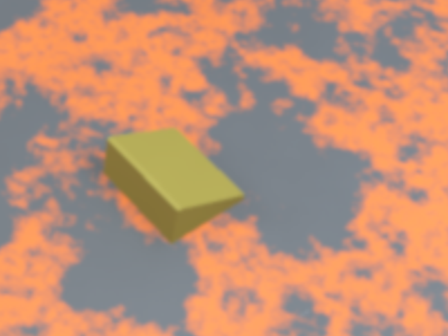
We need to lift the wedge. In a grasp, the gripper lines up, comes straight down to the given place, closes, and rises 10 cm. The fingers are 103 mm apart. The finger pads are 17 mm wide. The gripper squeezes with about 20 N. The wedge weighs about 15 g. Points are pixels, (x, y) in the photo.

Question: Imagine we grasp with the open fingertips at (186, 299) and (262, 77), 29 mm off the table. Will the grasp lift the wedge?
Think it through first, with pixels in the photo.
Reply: Way in: clear.
Between the pads: nothing. They close 12 mm short of it.
Answer: No
